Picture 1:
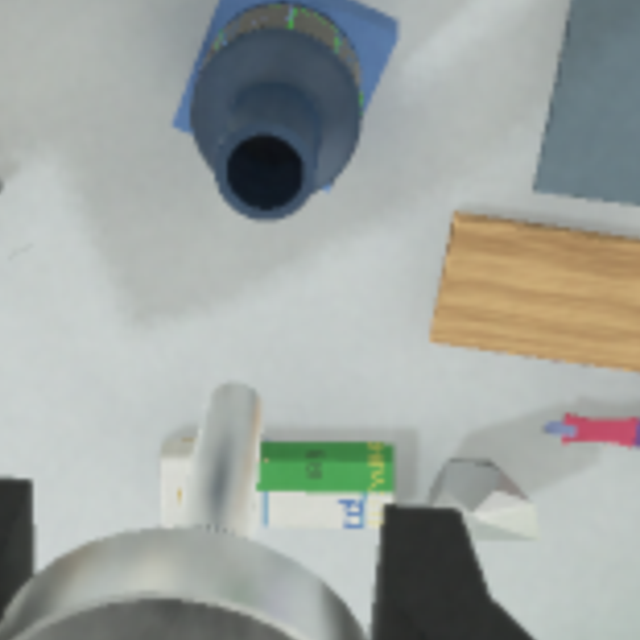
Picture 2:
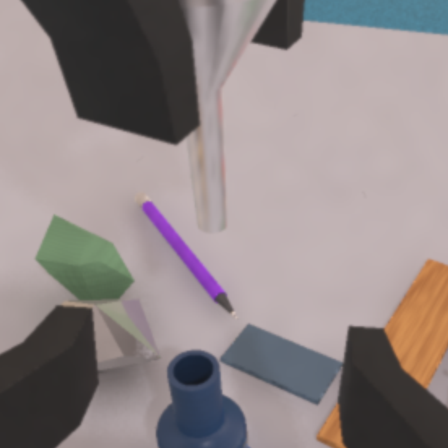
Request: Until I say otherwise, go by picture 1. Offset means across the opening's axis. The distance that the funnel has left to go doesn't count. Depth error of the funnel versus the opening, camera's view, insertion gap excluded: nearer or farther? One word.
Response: farther
